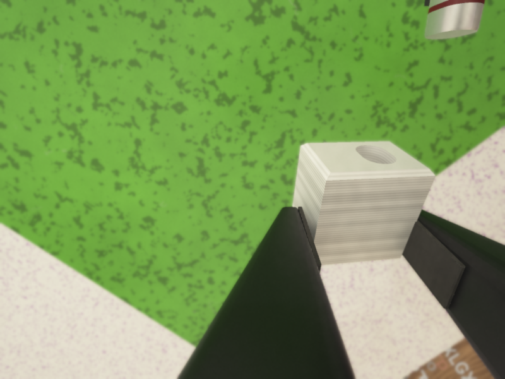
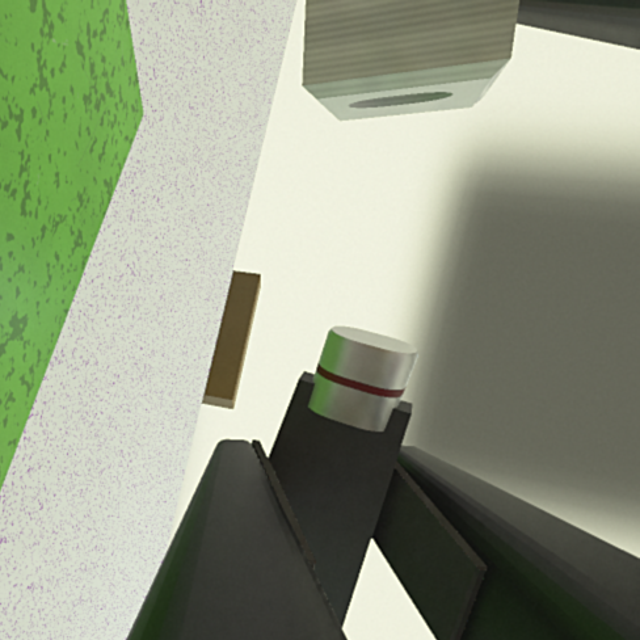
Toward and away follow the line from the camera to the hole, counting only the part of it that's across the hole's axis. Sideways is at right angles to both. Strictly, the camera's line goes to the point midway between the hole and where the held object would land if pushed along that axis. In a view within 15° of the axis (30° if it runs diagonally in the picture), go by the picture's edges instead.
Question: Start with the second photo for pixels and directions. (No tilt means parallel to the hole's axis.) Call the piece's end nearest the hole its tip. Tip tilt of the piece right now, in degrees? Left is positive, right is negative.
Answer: -14°
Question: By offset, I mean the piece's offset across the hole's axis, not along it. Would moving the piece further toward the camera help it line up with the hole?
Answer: No
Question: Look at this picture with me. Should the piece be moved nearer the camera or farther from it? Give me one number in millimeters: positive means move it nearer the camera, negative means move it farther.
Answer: -9.0 mm
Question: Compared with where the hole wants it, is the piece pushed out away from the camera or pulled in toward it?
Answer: Pulled in
